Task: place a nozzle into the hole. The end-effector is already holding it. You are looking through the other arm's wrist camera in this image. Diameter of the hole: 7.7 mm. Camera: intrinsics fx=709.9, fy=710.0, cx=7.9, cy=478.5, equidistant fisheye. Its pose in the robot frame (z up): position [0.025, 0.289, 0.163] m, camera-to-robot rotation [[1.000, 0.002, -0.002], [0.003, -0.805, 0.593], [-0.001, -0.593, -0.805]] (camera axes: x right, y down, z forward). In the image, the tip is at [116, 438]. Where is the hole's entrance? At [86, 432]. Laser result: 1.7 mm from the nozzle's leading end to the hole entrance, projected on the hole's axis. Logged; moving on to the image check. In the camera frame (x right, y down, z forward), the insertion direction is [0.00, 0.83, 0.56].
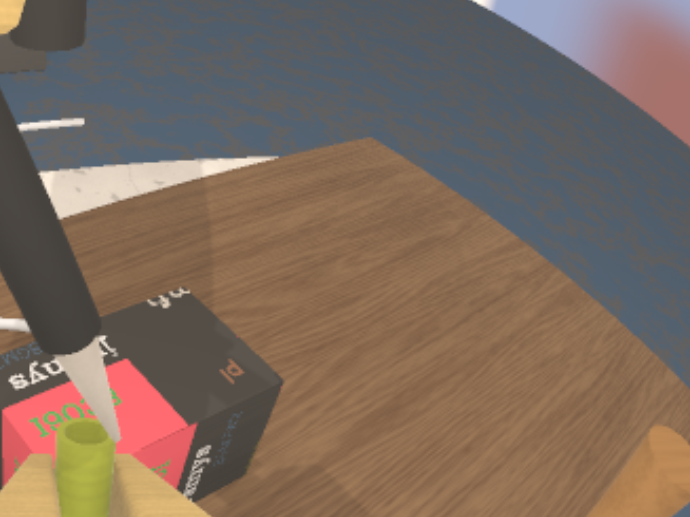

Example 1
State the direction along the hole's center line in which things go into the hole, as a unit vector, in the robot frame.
[0.00, -0.33, -0.94]

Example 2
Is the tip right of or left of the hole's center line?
right

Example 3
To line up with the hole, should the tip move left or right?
left

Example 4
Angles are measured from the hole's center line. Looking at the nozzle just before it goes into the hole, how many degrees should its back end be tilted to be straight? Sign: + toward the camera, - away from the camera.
-20.0°

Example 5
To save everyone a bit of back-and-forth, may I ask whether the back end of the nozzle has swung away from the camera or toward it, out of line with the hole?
Toward

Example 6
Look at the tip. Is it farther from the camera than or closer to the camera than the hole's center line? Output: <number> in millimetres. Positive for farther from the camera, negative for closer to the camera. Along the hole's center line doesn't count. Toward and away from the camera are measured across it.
-4

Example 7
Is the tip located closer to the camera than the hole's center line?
yes

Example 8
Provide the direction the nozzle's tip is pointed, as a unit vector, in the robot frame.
[0.38, -0.04, -0.92]

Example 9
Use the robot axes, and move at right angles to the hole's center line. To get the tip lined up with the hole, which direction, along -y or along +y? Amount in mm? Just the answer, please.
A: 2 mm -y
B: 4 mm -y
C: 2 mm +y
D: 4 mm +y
D

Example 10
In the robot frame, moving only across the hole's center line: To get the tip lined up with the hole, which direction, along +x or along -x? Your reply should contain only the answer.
-x

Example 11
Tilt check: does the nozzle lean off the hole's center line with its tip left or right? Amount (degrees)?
right, 19.6 deg

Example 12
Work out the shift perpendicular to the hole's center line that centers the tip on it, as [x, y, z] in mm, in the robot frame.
[-4.4, 4.5, -1.6]

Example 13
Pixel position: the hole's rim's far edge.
[88, 421]

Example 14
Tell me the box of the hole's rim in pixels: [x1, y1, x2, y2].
[64, 421, 109, 444]

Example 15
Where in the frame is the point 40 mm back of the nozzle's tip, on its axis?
[27, 241]

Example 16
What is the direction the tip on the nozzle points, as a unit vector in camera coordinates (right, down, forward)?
[0.38, 0.58, 0.72]

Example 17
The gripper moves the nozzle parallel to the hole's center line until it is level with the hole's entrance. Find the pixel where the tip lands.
[115, 447]

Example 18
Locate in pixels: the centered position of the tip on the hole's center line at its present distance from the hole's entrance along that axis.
[87, 423]

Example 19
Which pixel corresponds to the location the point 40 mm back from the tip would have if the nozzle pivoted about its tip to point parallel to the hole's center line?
[135, 193]
